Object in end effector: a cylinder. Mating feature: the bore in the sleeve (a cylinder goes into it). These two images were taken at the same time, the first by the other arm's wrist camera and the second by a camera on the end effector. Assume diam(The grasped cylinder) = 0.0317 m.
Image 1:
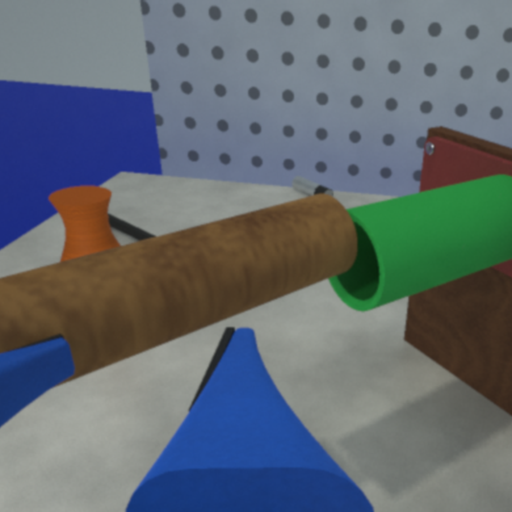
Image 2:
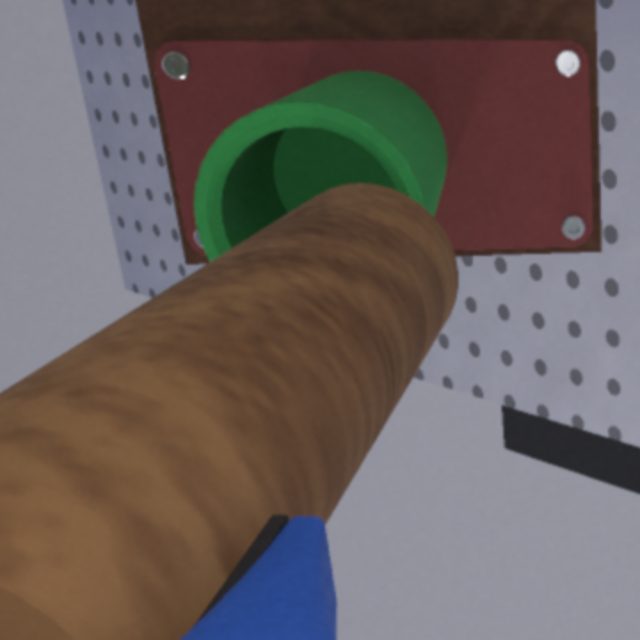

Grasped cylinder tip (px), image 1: [328, 234]
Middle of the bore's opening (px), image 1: [350, 262]
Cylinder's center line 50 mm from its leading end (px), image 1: [216, 271]
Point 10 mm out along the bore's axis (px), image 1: [328, 268]
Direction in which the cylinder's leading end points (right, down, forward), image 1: [0.69, -0.33, 0.64]
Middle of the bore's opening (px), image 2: [312, 221]
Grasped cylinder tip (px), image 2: [371, 272]
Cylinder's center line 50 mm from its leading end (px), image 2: [286, 360]
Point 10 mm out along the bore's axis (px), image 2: [303, 232]
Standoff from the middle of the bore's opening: 3.7 mm
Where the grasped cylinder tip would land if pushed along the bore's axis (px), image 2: [373, 268]
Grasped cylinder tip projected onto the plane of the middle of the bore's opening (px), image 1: [336, 232]
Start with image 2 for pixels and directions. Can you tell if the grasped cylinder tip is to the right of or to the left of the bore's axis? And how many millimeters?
Right, 9.6 mm
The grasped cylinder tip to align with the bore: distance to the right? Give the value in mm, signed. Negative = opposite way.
-9.6
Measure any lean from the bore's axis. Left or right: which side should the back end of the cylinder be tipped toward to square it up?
Right
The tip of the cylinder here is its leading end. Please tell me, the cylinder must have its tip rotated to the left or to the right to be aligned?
To the left.
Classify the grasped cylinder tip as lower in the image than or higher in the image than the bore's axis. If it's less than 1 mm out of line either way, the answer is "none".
Lower
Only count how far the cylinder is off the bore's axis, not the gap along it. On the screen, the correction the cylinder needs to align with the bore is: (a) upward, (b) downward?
(a) upward
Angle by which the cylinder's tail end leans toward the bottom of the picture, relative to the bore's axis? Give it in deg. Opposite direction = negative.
0
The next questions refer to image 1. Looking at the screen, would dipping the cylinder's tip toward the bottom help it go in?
Yes
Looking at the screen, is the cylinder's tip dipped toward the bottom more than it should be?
No
